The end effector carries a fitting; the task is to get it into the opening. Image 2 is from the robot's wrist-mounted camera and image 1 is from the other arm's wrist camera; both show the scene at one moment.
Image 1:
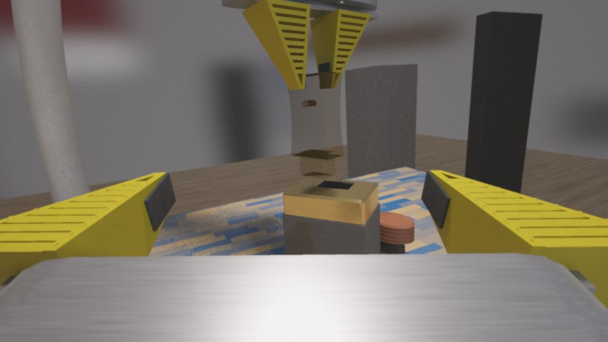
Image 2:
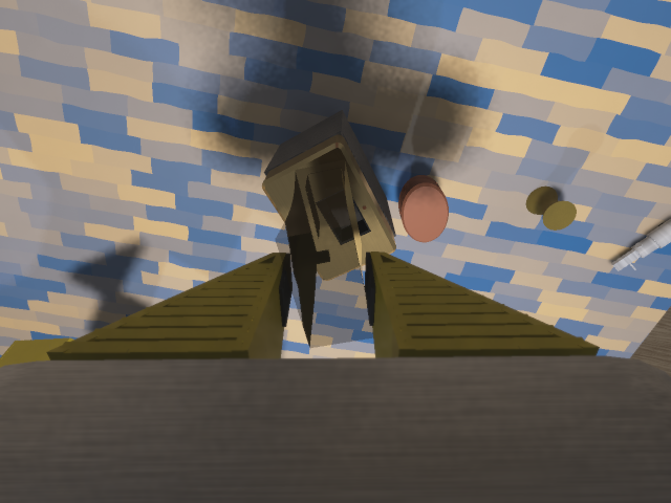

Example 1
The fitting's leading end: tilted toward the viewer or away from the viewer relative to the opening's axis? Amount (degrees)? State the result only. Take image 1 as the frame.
Toward, 2°

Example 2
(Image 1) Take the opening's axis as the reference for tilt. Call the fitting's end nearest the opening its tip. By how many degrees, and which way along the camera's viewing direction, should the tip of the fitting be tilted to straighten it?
2° away from the camera

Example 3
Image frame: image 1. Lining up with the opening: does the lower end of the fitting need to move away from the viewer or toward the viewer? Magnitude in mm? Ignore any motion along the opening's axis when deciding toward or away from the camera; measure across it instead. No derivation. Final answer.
Toward, 7.6 mm

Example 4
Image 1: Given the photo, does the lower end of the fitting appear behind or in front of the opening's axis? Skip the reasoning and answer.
Behind

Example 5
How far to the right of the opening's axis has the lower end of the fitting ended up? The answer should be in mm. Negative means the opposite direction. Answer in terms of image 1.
-14.7

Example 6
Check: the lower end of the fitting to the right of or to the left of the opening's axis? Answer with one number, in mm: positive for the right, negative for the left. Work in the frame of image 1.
-14.7

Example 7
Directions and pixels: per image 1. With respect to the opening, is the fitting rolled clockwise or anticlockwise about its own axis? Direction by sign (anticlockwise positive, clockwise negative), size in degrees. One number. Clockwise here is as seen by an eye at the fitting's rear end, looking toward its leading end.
-16

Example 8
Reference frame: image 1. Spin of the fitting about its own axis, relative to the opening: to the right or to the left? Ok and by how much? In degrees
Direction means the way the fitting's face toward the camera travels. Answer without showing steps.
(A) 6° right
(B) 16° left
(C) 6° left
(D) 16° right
B

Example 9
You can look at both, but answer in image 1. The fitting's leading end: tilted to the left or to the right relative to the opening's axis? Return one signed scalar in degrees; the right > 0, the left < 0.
-1

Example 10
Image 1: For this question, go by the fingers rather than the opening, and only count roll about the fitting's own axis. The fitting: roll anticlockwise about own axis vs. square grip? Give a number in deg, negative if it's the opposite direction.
11
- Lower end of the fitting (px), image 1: (317, 175)
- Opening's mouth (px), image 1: (335, 184)
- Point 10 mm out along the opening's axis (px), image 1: (335, 173)
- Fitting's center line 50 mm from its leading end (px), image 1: (315, 116)
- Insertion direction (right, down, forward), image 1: [0.07, 0.96, 0.26]
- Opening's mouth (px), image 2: (343, 217)
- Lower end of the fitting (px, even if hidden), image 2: (330, 195)
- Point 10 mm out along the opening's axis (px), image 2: (343, 225)
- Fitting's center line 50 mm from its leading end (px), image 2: (329, 242)
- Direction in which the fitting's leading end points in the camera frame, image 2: [-0.01, -0.48, 0.88]
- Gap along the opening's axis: 7.2 mm
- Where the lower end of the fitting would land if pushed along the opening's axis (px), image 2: (330, 190)
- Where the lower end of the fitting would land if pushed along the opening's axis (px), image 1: (318, 183)

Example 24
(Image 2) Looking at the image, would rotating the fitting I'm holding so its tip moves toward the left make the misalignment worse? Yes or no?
Yes

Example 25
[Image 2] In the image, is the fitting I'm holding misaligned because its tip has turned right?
No

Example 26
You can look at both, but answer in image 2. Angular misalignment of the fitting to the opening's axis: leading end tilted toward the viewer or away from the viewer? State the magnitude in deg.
Away, 1°
